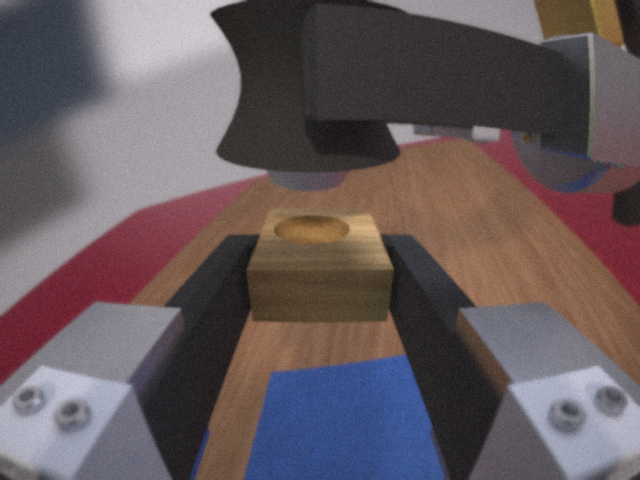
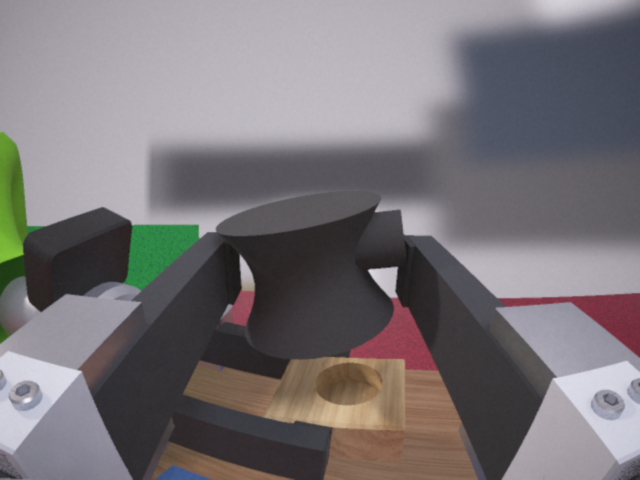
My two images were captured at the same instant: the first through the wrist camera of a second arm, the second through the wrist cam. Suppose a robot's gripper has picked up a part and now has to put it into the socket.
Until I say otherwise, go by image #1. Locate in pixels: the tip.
[308, 177]
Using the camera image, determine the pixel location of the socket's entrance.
[311, 228]
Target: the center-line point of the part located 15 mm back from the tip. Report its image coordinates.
[308, 133]
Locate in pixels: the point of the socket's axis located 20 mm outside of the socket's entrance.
[311, 176]
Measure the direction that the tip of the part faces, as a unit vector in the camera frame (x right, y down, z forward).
[-0.02, 0.87, 0.49]
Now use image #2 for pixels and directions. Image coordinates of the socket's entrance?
[348, 382]
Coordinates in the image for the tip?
[323, 338]
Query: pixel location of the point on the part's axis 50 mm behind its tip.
[298, 216]
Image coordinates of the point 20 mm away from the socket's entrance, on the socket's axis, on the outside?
[347, 344]
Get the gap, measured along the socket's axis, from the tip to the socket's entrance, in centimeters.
2.17 cm
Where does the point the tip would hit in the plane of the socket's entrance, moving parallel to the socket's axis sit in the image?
[326, 379]
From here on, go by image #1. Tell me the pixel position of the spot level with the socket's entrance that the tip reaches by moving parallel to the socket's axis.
[308, 238]
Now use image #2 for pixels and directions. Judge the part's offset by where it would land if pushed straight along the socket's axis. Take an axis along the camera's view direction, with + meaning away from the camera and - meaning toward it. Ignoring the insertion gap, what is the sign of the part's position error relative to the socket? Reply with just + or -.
+
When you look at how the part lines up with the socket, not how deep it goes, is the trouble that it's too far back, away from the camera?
Yes
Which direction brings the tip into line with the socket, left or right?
Right
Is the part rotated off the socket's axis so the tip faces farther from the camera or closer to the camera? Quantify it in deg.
0°
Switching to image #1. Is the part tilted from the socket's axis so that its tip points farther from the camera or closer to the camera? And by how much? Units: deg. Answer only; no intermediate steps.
Farther, 6°
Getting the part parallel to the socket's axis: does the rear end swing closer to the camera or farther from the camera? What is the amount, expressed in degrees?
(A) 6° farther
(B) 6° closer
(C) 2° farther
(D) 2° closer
A
